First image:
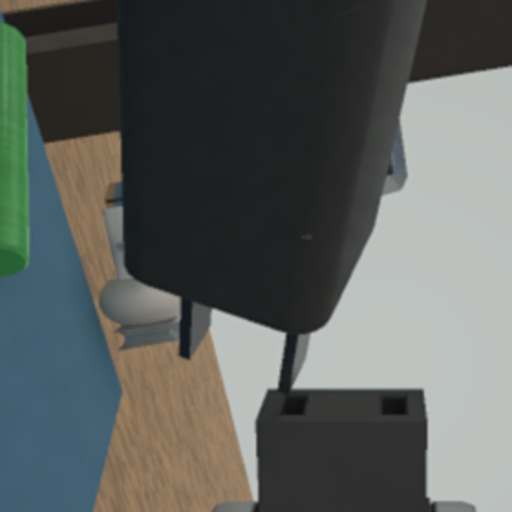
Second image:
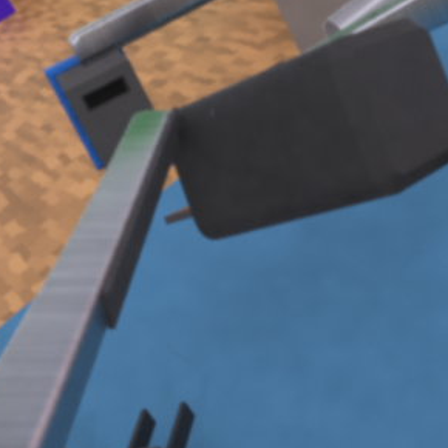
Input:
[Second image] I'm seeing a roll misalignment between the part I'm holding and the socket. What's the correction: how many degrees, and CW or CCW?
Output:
13° CCW
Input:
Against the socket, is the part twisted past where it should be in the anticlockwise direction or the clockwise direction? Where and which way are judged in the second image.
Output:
clockwise
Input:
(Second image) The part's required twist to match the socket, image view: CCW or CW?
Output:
CCW
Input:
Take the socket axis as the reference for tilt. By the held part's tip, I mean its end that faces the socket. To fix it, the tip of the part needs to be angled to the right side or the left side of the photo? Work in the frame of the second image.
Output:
It needs to be angled to the right side.
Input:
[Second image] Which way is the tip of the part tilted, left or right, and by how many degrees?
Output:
Left, 24 degrees
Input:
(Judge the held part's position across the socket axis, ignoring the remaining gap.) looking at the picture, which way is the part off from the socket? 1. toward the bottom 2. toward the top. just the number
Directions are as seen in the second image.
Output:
1
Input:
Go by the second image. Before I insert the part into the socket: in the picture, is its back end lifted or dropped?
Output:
Lifted
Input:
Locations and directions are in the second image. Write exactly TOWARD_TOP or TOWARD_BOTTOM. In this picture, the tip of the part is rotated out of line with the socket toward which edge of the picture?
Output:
TOWARD_BOTTOM
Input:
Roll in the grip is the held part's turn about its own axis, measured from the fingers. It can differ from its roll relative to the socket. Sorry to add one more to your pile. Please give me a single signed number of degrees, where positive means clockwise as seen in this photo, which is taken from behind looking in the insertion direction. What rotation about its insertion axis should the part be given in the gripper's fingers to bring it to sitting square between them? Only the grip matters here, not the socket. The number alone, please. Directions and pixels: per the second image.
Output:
30
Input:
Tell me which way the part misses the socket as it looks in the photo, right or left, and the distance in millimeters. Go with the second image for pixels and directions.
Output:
Right, 6.6 millimeters
